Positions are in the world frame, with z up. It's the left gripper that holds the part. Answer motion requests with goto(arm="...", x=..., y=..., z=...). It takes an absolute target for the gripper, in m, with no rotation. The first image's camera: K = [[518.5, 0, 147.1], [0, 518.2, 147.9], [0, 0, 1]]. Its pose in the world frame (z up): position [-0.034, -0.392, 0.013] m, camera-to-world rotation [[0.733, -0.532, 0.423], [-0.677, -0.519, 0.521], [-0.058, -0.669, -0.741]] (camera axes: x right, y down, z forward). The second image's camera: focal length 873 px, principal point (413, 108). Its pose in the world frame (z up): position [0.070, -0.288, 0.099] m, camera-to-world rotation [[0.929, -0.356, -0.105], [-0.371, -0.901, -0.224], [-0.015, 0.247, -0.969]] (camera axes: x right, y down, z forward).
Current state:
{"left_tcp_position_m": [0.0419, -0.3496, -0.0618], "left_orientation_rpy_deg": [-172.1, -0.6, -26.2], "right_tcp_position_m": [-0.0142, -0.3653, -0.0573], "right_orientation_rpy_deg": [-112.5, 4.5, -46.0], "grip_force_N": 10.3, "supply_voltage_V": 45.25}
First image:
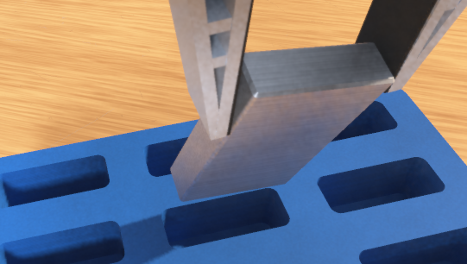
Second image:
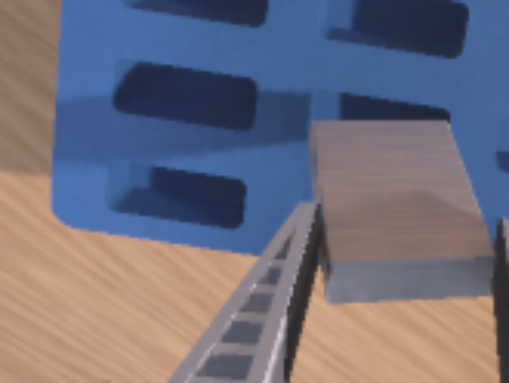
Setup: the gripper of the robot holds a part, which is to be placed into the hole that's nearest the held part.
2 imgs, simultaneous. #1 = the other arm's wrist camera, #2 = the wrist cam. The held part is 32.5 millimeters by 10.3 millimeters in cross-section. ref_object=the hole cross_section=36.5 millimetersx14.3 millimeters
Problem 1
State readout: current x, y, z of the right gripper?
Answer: [-0.0142, -0.3653, -0.0573]

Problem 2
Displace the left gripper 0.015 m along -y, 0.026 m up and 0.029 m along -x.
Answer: goto(arm="left", x=0.0129, y=-0.3646, z=-0.0358)

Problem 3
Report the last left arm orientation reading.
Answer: [-172.1, -0.6, -26.2]
